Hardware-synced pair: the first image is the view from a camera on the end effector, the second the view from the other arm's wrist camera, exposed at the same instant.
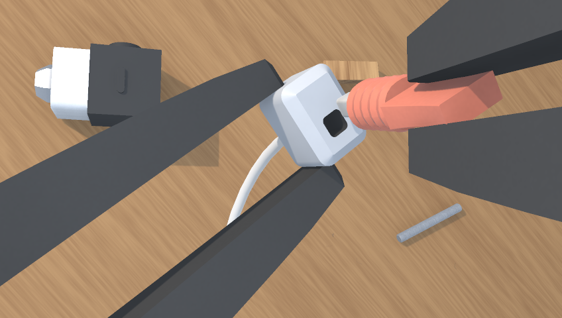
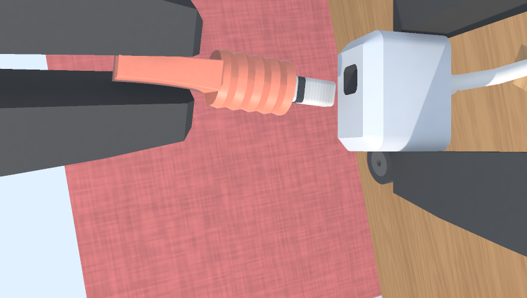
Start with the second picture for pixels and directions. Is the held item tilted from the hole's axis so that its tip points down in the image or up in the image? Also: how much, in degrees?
5 degrees down

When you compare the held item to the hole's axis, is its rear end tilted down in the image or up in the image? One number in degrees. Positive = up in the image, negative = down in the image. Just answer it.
5

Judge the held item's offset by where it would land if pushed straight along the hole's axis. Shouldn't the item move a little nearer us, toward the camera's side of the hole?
Yes

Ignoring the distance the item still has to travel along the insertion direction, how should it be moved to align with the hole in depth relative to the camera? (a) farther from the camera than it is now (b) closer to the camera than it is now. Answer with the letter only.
b

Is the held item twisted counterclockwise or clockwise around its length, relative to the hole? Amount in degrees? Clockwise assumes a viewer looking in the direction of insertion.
4 degrees clockwise

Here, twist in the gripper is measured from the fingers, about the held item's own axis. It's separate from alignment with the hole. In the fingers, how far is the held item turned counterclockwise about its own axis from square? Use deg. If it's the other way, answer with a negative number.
30

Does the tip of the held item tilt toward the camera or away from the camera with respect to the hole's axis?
away

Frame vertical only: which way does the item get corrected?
Toward the top

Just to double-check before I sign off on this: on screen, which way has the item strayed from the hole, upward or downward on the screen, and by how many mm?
Downward, 2.8 mm
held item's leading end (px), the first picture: x=347, y=104
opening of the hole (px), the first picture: x=335, y=123
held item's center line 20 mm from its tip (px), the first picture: x=400, y=103
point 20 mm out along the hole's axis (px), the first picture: x=388, y=113
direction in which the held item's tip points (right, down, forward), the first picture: [-0.37, -0.09, 0.93]
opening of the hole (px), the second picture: x=350, y=79
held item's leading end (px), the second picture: x=329, y=94
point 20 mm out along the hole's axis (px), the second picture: x=242, y=74
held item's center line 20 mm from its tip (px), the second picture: x=226, y=79
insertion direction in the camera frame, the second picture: [0.96, 0.00, 0.29]
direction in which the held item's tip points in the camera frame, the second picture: [0.92, 0.08, 0.38]
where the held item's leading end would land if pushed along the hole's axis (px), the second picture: x=341, y=95
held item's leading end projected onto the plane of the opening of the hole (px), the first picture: x=341, y=106

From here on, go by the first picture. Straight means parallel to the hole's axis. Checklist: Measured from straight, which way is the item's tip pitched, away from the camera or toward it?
The tip is pitched 3° away from the camera.

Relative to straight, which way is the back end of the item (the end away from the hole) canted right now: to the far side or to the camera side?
Camera side

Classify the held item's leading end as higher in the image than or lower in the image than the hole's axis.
higher

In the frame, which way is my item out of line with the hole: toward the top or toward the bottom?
top

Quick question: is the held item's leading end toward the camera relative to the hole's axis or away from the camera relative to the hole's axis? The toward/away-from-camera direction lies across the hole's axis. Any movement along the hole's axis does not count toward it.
away

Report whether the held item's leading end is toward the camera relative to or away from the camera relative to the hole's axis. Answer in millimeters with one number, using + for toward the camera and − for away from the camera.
-2.4
